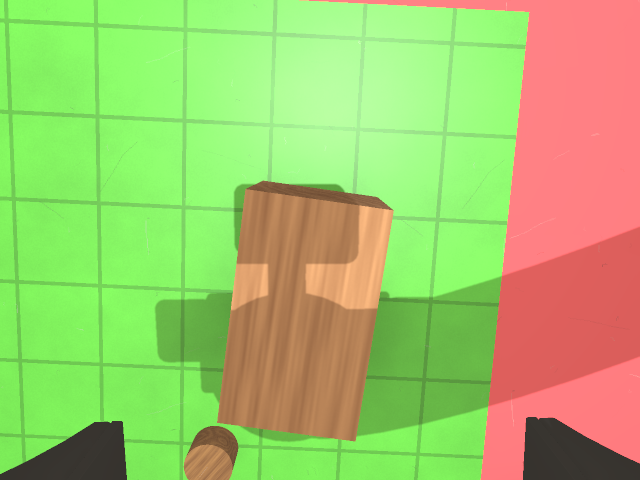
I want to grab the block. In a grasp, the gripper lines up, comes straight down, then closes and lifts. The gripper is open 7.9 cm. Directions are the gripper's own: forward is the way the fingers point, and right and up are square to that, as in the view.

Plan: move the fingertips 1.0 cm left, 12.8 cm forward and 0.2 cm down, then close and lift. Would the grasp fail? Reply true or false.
true

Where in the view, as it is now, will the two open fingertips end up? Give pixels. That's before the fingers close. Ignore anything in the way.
(208, 298) and (392, 297)

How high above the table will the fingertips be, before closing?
7.2 cm

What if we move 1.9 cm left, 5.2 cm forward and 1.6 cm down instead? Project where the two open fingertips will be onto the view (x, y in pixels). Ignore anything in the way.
(125, 411) and (391, 408)

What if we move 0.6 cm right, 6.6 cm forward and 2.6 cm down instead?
(221, 419) and (464, 416)

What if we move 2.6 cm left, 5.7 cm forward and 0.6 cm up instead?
(103, 335) and (366, 332)

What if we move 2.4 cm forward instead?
(160, 404) and (487, 401)

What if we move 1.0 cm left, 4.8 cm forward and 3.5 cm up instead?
(143, 245) and (430, 242)

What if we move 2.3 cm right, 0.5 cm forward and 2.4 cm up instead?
(240, 332) and (634, 328)

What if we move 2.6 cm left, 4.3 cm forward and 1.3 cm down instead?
(91, 418) and (373, 416)
